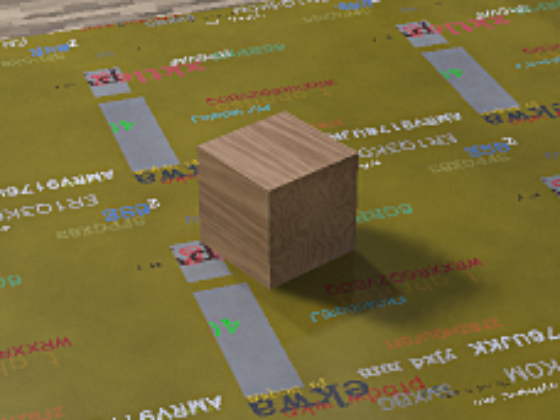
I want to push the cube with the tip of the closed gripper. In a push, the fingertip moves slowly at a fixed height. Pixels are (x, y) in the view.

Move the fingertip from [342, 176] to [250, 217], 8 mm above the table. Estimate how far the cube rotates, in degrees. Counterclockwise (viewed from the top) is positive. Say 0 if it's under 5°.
48
